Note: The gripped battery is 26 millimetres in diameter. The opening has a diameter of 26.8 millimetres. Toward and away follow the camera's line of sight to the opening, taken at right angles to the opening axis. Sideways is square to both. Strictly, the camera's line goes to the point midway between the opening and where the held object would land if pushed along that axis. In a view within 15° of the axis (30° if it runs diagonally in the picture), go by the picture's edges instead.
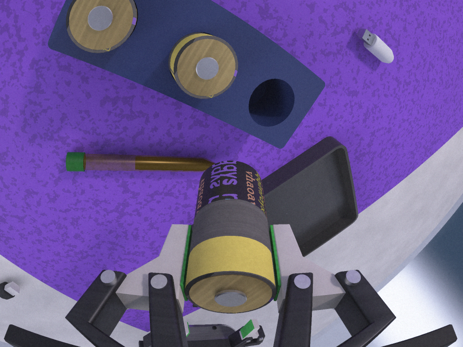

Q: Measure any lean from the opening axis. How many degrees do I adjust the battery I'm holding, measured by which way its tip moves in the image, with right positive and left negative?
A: -15°
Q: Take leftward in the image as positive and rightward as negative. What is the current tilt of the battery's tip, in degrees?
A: -15°
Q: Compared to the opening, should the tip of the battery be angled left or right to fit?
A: Left.
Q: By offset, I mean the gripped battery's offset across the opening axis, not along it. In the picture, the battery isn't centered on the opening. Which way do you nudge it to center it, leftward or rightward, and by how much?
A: Rightward, 40 mm
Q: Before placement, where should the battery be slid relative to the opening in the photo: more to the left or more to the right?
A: It should be slid more to the right.
